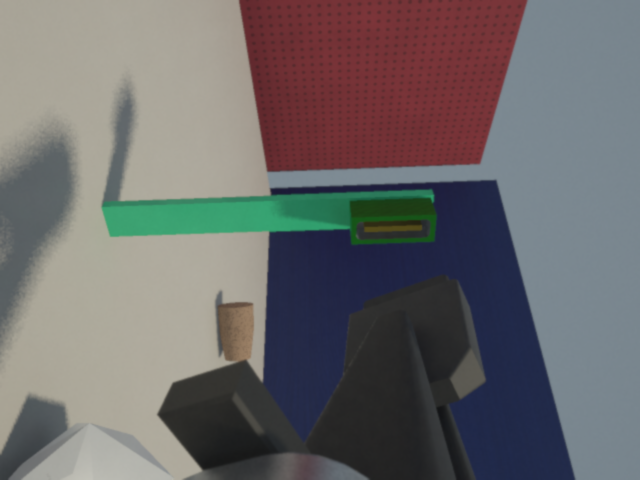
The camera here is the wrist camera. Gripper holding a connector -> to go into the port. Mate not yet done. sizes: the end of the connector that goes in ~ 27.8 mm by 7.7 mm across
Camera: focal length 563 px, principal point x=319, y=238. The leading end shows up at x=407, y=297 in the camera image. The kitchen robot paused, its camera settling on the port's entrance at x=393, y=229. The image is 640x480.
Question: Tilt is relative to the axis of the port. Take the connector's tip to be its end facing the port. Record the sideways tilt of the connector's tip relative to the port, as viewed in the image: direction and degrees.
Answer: Right, 4.9°
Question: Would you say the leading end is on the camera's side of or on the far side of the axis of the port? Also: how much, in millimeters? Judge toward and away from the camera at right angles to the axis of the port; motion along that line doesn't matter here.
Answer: camera's side, 6 mm
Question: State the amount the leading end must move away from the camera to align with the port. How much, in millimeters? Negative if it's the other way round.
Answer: 6
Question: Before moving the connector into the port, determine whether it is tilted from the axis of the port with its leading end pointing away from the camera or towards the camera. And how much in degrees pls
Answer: away, 7.8°
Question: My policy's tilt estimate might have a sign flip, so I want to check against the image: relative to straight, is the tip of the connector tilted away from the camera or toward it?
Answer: The tip is tilted away from the camera.
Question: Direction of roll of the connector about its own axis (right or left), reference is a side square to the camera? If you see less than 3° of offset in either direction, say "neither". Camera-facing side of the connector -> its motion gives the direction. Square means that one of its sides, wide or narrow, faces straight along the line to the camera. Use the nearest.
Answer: left
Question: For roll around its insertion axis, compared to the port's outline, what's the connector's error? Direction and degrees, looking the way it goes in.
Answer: Counterclockwise 24.5°
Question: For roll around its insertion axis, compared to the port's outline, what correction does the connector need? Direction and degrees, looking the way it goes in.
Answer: Clockwise 24.5°
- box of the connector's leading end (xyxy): [361, 272, 455, 320]
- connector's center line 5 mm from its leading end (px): x=408, y=306
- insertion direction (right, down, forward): [0.00, -0.56, 0.83]
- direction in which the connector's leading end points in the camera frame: [0.11, -0.46, 0.88]
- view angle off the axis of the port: 33.8°
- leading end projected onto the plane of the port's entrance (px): x=390, y=216
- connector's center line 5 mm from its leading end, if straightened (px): x=410, y=307
